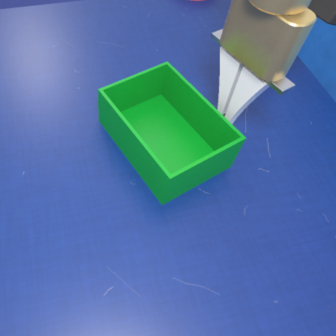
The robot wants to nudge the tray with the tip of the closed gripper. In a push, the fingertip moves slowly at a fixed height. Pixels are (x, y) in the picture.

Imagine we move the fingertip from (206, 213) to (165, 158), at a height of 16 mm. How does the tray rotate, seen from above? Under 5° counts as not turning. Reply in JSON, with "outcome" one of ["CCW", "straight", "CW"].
{"outcome": "CW"}

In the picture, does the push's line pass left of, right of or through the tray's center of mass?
Left of it

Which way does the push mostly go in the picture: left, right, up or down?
up
